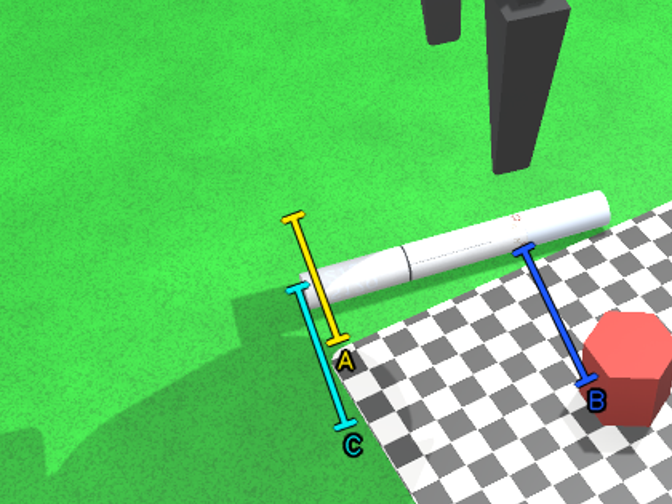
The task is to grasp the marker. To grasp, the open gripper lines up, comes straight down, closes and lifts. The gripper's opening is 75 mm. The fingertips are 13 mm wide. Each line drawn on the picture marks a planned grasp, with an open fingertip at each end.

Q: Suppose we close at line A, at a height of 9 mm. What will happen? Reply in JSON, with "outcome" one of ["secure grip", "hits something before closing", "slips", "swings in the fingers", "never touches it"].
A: {"outcome": "secure grip"}
